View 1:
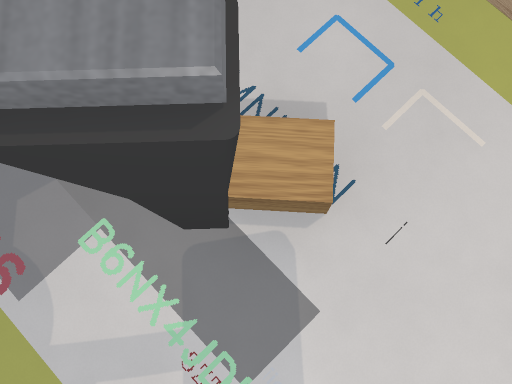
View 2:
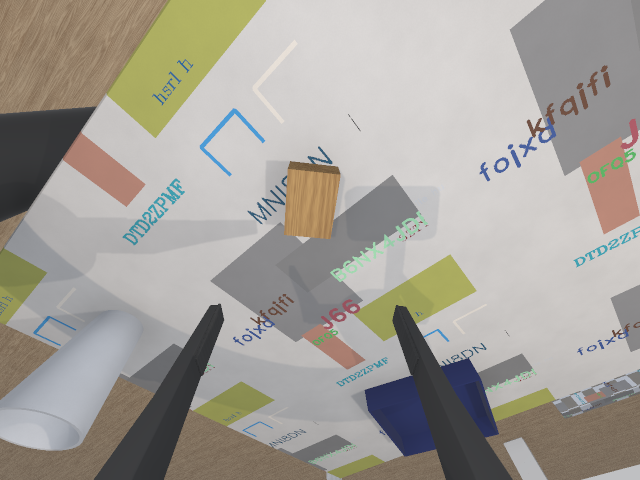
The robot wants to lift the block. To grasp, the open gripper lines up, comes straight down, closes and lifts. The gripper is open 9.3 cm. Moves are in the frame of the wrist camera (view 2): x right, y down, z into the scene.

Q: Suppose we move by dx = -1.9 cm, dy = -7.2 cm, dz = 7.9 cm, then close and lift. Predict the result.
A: It's held firmly, and lifts cleanly.

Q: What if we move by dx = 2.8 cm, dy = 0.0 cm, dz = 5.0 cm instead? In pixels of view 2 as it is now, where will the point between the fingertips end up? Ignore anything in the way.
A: (350, 293)

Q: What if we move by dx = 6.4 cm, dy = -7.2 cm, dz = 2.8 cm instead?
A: (409, 189)
